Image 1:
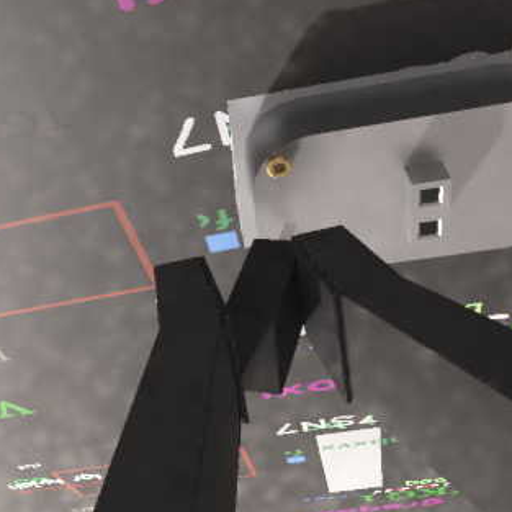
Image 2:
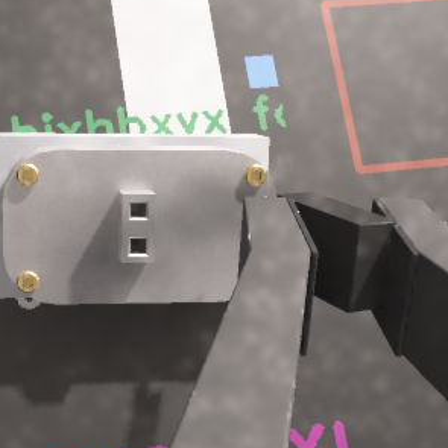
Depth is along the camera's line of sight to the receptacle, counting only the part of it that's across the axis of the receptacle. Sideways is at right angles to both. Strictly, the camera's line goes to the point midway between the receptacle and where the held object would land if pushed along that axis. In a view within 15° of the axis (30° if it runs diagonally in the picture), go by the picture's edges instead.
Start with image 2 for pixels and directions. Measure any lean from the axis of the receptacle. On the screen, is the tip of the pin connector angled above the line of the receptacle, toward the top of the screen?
Yes
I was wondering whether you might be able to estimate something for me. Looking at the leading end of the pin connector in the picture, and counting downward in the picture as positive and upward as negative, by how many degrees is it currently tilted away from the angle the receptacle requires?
-6°
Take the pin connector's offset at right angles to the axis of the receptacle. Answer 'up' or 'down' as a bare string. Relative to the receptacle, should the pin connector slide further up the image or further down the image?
down
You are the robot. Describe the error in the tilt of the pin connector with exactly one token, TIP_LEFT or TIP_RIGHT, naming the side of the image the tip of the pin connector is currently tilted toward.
TIP_LEFT
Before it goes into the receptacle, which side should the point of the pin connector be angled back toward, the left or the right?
It should be angled back toward the right.
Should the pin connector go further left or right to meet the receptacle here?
left
